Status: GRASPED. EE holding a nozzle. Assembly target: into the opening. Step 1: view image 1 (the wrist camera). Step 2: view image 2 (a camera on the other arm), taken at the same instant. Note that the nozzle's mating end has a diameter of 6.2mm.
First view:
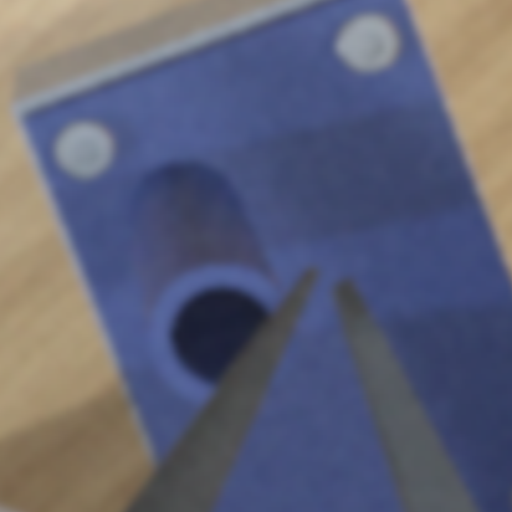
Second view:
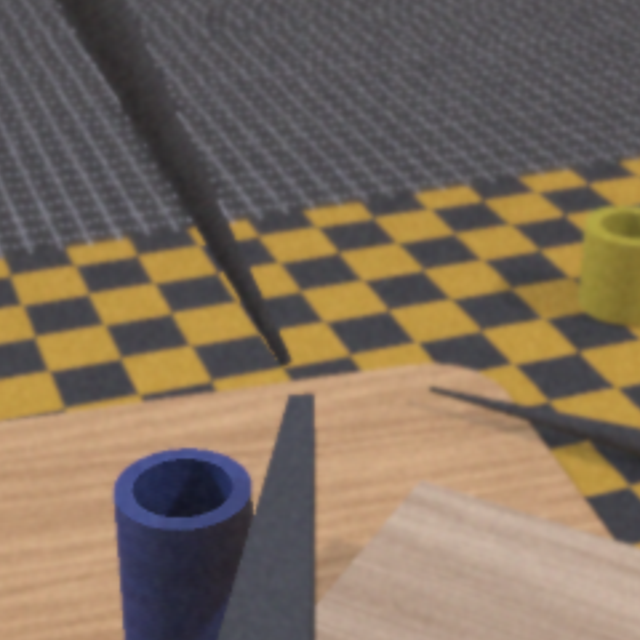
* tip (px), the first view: [312, 272]
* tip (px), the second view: [285, 362]
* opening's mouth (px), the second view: [182, 487]
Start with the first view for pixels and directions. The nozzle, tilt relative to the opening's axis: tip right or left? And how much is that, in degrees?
20° right
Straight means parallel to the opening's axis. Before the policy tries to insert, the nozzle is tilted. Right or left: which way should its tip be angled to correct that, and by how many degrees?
Left, 20 degrees
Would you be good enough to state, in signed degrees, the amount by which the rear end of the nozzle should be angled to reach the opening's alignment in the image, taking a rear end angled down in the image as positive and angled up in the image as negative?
-13°
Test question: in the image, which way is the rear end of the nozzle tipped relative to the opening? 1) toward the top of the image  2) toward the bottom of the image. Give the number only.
2
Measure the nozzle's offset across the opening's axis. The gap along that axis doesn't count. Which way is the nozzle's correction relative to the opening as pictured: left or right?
Left
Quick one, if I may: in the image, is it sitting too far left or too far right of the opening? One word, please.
right
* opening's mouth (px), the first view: [222, 336]
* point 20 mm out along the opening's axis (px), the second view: [173, 292]
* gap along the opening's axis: 10.7 mm
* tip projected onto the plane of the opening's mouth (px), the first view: [297, 245]
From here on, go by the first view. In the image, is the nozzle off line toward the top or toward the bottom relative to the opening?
Toward the top
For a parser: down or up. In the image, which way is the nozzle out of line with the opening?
up
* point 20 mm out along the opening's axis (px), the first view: [242, 398]
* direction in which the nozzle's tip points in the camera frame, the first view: [0.46, -0.35, 0.82]
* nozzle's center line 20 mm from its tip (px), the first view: [245, 384]
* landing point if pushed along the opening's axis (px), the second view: [286, 461]
